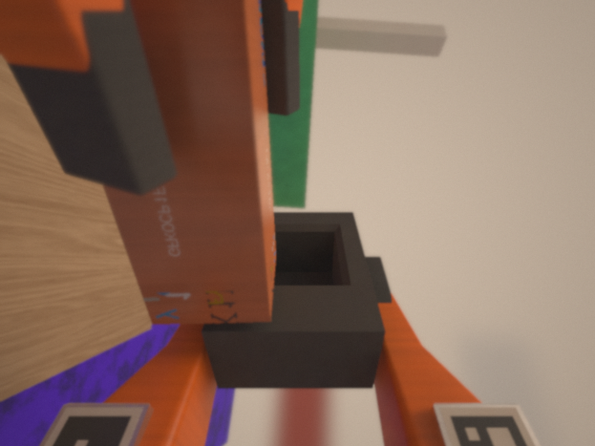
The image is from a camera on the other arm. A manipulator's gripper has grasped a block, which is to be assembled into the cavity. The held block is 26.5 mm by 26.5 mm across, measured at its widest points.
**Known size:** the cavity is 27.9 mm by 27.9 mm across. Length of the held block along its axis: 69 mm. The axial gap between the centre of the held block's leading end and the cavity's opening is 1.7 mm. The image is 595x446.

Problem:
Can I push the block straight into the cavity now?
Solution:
Not yet. Tilt the block's rear end 3° nearer to the camera, pivoting on its tip. Twist it 2° clockwise, as seen from its rear end. Move the block 21 mm to the right and 14 mm further from the camera. Then guide it straight in.
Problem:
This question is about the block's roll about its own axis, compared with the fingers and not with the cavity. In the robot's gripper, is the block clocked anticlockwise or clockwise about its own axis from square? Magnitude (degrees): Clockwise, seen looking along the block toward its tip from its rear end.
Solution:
27° anticlockwise
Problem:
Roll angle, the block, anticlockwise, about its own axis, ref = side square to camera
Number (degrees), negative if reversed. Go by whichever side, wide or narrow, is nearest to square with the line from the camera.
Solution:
-17
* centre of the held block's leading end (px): (223, 285)
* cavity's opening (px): (294, 250)
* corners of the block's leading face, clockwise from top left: (188, 258), (276, 256), (270, 322), (152, 325)
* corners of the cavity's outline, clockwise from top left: (257, 227), (334, 227), (343, 280), (243, 280)
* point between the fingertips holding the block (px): (212, 133)
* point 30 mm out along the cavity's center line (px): (292, 159)
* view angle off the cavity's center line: 53°
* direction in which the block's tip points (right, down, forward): [0.00, 0.87, 0.49]
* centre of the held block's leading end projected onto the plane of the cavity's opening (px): (224, 290)
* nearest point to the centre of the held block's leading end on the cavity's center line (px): (294, 246)
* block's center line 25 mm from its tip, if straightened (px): (206, 202)
